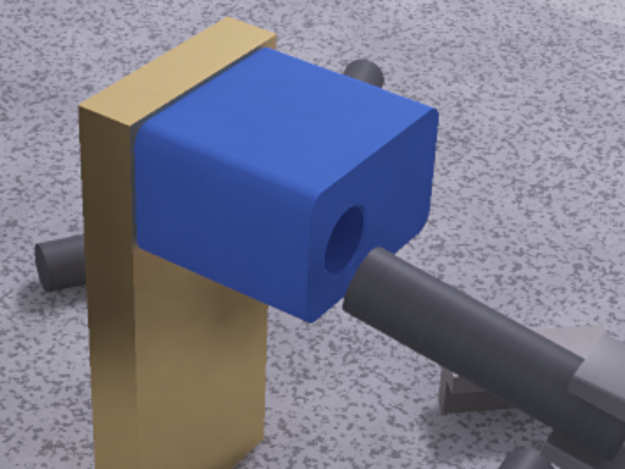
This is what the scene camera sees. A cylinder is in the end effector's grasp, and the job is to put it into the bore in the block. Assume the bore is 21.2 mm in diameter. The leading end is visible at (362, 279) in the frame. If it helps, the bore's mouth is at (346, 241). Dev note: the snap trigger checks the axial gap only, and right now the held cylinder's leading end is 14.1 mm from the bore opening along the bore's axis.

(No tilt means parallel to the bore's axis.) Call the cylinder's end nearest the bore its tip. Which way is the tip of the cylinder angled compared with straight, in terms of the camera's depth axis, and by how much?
Toward the camera, 10°
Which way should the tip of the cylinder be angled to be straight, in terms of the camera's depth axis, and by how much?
Away from the camera, 10°
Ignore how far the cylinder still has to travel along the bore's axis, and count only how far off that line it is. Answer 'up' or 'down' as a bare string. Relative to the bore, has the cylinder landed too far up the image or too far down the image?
down
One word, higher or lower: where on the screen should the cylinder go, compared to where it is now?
higher
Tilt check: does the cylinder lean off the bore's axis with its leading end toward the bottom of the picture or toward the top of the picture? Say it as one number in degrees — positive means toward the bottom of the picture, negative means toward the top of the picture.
-6
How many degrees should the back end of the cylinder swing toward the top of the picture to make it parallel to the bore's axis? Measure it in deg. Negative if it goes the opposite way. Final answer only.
6
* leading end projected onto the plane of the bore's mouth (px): (320, 261)
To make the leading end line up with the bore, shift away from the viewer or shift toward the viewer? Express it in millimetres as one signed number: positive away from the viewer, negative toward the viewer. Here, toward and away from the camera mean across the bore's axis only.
10.6
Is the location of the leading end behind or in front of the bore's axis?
in front
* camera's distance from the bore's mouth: 49.0 cm
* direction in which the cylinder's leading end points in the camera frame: [-0.84, -0.47, 0.25]
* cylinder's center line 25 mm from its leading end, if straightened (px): (438, 311)
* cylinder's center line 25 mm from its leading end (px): (438, 321)
